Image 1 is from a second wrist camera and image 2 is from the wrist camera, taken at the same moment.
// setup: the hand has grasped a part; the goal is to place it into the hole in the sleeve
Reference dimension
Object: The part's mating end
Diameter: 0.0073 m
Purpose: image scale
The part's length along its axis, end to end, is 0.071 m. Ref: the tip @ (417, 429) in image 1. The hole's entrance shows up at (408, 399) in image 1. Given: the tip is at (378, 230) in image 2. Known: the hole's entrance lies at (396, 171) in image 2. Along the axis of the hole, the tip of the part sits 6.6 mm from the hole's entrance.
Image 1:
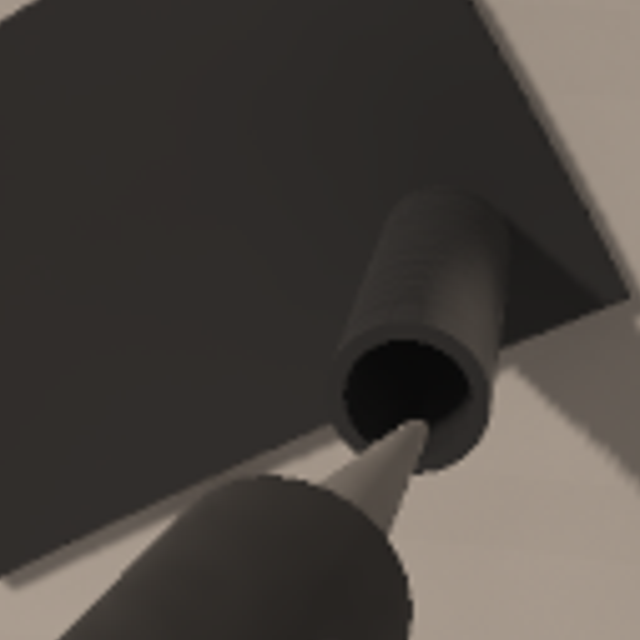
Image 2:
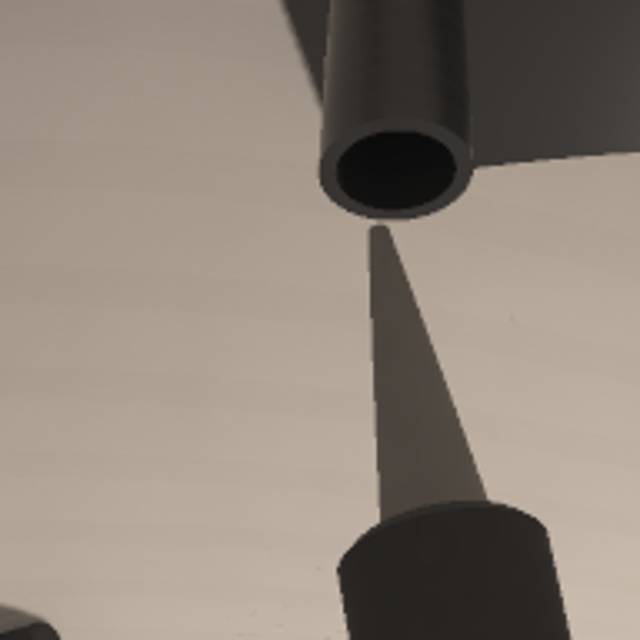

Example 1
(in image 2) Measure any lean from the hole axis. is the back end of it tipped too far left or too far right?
right
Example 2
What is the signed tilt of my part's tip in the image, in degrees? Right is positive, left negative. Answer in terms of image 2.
-8°
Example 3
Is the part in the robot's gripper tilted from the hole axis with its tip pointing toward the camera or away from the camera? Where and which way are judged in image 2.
Toward
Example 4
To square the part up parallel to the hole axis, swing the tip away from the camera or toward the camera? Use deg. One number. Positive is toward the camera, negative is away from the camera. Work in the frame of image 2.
-5
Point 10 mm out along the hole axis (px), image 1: (393, 455)
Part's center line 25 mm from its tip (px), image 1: (298, 580)
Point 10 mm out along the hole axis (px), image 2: (396, 261)
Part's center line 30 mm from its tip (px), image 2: (451, 595)
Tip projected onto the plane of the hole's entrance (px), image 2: (378, 173)
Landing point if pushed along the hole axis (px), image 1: (425, 394)
